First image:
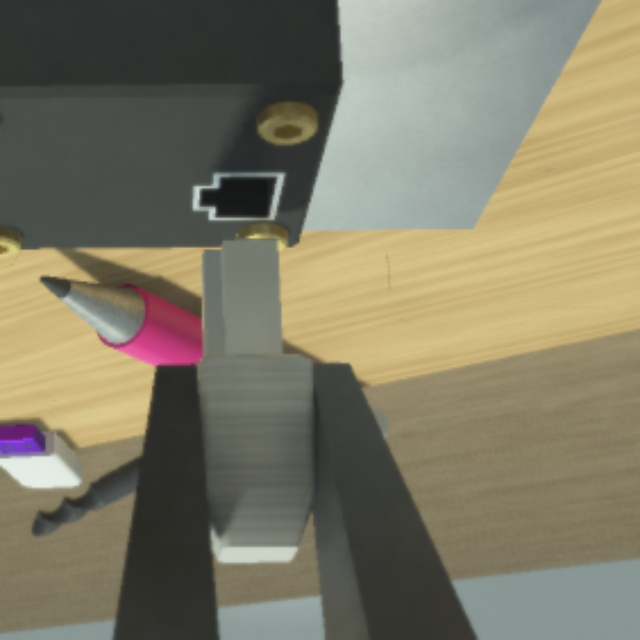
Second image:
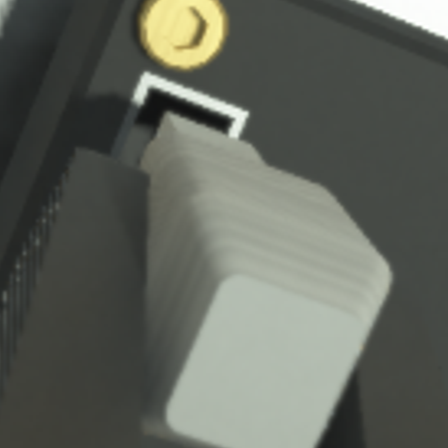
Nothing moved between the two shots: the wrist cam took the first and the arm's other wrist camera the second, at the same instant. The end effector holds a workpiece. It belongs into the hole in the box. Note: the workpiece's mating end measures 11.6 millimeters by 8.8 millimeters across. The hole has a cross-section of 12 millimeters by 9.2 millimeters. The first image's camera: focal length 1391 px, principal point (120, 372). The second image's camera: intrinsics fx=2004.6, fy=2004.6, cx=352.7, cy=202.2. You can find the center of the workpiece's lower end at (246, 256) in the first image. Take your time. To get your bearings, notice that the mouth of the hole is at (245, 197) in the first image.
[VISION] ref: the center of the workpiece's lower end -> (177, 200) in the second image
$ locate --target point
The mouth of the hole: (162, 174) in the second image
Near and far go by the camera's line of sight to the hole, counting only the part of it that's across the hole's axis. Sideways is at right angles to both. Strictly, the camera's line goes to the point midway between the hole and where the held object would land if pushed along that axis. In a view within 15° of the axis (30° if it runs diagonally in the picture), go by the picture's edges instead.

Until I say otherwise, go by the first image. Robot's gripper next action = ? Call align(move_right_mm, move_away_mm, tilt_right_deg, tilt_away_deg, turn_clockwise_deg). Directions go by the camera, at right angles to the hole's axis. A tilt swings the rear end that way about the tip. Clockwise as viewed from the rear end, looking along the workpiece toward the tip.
align(0.1, 0.0, 0, 0, 0)
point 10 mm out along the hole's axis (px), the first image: (247, 271)
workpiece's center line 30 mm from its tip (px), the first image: (255, 495)
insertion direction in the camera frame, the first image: [-0.01, -0.95, 0.31]
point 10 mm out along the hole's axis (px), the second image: (179, 208)
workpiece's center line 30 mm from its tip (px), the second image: (244, 332)
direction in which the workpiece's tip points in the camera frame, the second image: [-0.21, -0.25, 0.94]
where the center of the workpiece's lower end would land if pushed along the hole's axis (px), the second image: (163, 173)
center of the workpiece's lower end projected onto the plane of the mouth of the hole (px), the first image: (244, 197)
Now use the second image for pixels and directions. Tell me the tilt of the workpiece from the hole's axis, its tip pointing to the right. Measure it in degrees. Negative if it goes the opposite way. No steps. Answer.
0
